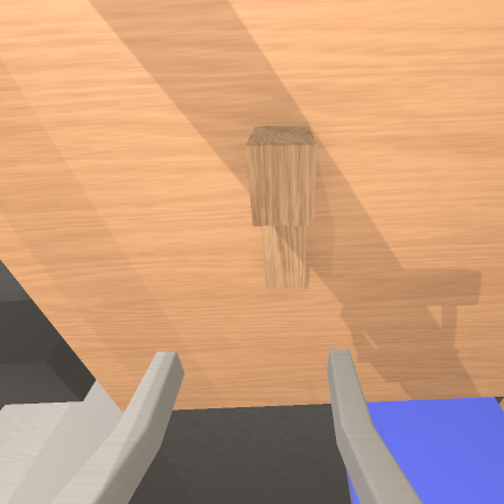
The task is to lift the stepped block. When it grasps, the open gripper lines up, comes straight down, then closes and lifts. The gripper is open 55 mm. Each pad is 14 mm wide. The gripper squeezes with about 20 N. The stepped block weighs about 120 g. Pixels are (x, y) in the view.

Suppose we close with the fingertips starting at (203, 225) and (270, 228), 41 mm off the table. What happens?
The fingers miss it, and close on air.
